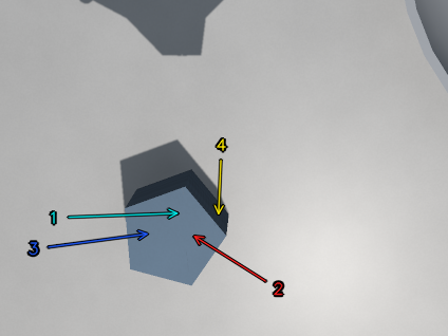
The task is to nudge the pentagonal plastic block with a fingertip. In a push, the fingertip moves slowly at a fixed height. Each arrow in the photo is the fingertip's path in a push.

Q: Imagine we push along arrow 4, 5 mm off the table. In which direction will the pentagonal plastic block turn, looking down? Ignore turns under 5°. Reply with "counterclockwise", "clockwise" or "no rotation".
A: clockwise
